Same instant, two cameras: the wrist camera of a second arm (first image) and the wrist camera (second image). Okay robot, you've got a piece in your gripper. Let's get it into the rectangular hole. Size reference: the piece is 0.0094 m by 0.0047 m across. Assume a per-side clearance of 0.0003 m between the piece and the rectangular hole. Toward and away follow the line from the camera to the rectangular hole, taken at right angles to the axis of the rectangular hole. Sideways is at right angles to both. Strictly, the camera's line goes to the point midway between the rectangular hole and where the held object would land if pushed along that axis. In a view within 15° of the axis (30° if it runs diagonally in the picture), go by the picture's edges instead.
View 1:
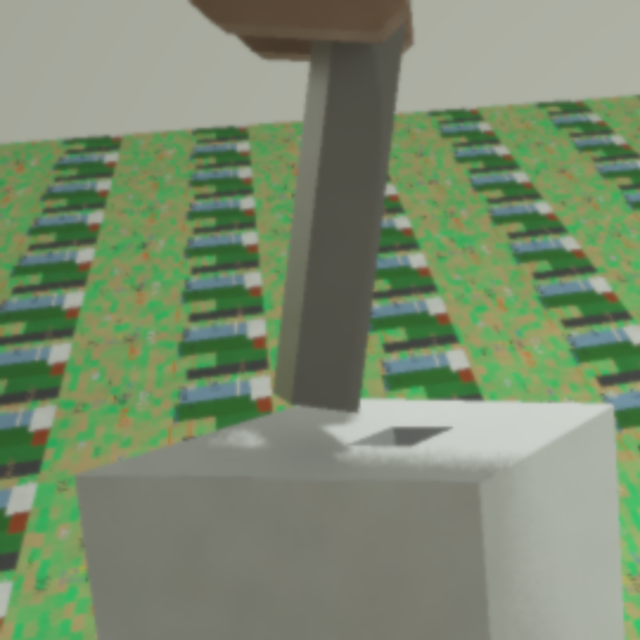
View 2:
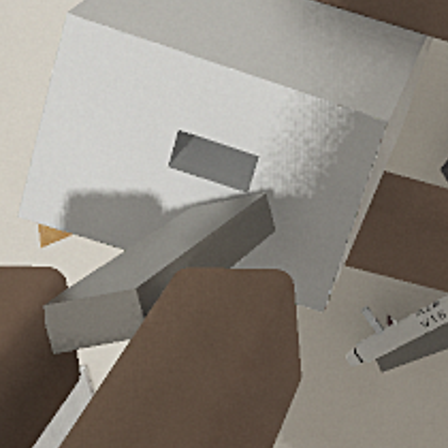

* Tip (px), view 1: (314, 403)
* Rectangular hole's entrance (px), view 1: (401, 436)
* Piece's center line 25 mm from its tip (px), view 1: (352, 76)
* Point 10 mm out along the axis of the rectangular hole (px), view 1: (391, 312)
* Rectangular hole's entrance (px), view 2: (213, 161)
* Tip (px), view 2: (233, 218)
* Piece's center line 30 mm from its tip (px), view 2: (117, 304)
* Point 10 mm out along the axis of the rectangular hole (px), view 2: (186, 197)
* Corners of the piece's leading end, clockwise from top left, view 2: (191, 207), (266, 192), (275, 230), (201, 244)
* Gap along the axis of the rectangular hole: 3 mm
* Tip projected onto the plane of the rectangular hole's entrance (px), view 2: (241, 206)
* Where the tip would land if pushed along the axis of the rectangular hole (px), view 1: (318, 444)
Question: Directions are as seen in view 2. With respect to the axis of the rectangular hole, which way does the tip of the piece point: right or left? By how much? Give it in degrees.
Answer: Right, 4°
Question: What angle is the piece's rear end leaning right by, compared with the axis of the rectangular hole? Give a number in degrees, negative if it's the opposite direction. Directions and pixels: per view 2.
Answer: -4
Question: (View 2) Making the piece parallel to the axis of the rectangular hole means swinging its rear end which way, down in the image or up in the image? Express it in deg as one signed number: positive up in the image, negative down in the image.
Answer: -11
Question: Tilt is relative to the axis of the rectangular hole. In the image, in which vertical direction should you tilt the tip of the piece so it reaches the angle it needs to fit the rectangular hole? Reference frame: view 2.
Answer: Up
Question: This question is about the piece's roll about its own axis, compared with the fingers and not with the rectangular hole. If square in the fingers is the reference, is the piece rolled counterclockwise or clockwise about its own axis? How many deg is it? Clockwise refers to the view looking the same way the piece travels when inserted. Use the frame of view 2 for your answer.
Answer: Counterclockwise, 13°
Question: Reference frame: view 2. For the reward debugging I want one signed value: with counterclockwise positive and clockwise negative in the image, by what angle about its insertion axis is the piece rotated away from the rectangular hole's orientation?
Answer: 33°
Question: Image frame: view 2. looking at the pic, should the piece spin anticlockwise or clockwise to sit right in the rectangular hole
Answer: clockwise
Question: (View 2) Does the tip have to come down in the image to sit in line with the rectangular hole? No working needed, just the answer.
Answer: No
